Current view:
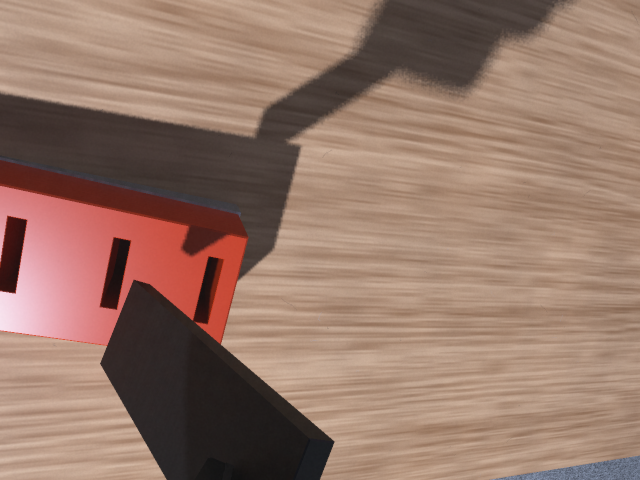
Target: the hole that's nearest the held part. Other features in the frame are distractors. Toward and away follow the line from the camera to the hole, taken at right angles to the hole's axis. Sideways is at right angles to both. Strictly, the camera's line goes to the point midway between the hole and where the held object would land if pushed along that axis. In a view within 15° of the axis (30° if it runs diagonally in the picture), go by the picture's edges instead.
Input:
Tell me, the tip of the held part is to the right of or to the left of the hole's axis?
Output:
right

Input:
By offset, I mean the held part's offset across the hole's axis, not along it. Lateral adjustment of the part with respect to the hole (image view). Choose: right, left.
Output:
Left

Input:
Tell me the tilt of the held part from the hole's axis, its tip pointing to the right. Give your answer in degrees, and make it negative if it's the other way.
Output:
-17

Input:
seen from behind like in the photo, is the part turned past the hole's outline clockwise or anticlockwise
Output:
clockwise

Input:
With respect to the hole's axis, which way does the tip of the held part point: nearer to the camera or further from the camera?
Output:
further
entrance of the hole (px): x=115, y=274
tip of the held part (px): x=125, y=323
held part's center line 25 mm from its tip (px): x=152, y=357
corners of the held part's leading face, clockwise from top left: x=133, y=279, x=149, y=284, x=116, y=366, x=99, y=363
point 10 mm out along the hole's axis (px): x=111, y=284
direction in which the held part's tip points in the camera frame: [-0.56, -0.20, 0.81]
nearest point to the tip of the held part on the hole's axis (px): x=97, y=319
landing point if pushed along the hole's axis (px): x=136, y=277
